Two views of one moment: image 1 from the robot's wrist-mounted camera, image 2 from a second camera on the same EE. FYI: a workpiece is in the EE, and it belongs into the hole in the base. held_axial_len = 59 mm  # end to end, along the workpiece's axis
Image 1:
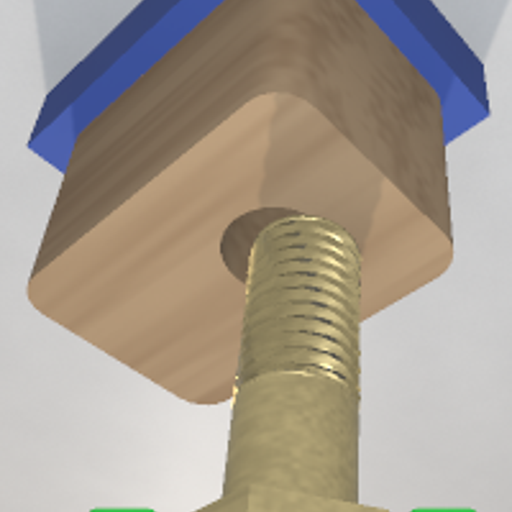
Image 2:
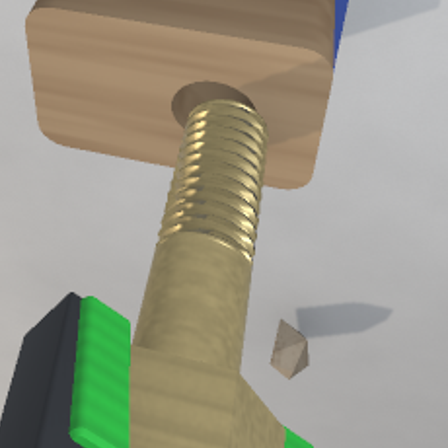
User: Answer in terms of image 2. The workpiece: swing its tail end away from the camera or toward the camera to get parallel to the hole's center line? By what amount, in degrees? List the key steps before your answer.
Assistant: If it were straight, the workpiece would be seen about 49° from end-on
It's seen about 49° from end-on
Its tail end leans 49 - 49 = 0°
So: 0 deg
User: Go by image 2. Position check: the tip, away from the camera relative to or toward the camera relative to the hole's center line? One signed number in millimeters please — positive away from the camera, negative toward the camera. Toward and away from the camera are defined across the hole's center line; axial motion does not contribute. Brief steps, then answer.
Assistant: Image 2: tip at (227, 126), hole at (213, 112)
Image 1: tip at (306, 254), hole at (278, 252)
Let g be the gap along the axis, d the offset away from image 2's camera, and s the offset to the right in image 2
s ≈ 3.0 mm
In image 2 it looks 1.8 mm out along the axis: 0.75 g + 0.66 d - 0.01 s = 1.8
In image 1 it looks 3.9 mm across the axis (right is positive): 0.7 d + 0.72 s = 3.9
Solving: g = 0.3 mm, d = 2.5 mm
So: 2.5
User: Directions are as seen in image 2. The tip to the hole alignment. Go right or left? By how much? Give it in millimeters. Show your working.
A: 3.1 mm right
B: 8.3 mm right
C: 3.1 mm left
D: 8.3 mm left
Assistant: Tip at (227, 126), hole at (213, 112)
Gap along the axis ≈ 0.2 mm
Pushed straight in, it lands at (227, 125)
Its miss has a component of 16.2 px right
Scale that way ≈ 5.3 px/mm
Offset = 16.2 / 5.3 = 3.1 mm
So: C
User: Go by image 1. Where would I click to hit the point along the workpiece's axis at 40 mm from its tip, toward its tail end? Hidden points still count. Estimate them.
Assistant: (290, 492)
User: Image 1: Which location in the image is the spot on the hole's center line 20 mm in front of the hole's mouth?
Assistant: (268, 359)
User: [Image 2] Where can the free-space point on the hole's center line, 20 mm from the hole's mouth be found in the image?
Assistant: (194, 204)
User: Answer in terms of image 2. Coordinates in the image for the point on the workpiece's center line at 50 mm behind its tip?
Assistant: (174, 419)
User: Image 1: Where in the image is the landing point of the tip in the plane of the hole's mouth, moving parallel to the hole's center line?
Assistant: (306, 254)
